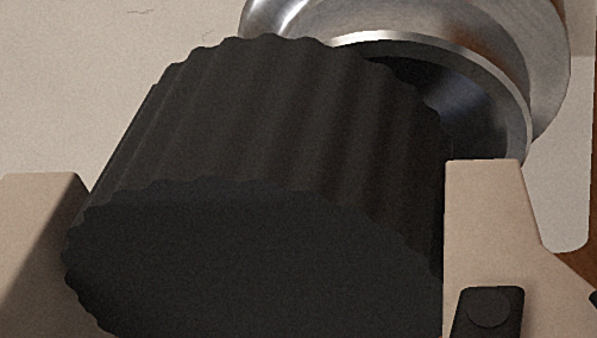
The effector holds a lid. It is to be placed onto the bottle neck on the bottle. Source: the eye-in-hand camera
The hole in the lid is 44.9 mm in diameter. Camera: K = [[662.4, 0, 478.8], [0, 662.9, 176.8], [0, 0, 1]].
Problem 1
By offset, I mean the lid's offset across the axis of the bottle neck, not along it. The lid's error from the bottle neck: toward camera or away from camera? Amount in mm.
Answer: Away from camera, 5.8 mm.

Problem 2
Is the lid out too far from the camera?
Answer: Yes

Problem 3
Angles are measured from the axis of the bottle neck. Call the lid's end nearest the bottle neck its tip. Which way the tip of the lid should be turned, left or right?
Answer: It should be turned to the left.

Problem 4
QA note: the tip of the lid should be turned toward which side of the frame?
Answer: Left

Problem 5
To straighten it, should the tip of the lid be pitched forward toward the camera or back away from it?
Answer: The tip should be pitched forward toward the camera.

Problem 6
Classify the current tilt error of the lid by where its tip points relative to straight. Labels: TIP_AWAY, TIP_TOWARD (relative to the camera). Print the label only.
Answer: TIP_AWAY

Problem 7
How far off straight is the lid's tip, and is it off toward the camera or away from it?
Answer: 5°, away from the camera

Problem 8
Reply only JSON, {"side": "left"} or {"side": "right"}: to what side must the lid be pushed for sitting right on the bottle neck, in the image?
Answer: {"side": "right"}

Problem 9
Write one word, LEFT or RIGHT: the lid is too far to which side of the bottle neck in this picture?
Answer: LEFT

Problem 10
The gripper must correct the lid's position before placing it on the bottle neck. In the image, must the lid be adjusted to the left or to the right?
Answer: To the right
